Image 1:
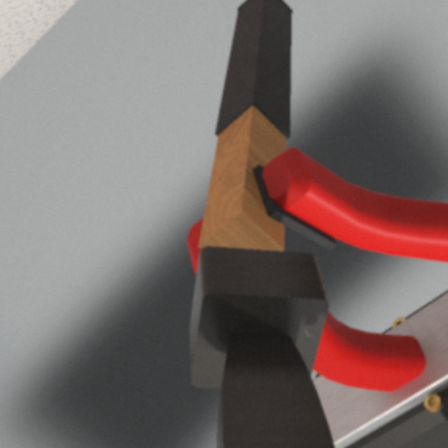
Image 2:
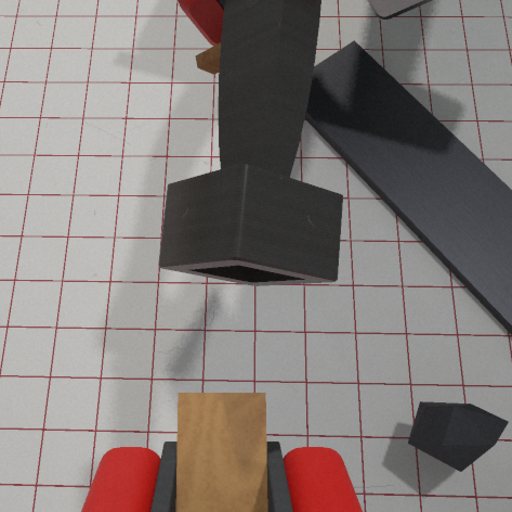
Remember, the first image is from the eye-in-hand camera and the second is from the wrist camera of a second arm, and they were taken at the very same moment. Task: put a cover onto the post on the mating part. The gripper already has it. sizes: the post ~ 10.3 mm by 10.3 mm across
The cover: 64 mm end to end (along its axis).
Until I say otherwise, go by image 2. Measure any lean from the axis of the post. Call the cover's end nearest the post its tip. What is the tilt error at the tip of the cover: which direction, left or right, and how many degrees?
Left, 6°

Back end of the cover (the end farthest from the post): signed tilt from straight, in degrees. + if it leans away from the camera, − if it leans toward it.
-5°

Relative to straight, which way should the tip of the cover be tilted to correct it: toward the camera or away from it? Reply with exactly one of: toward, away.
toward

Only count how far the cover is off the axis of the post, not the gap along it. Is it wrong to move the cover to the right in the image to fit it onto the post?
Yes

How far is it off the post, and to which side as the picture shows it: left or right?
3.2 mm to the right

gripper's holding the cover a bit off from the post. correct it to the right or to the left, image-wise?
to the left
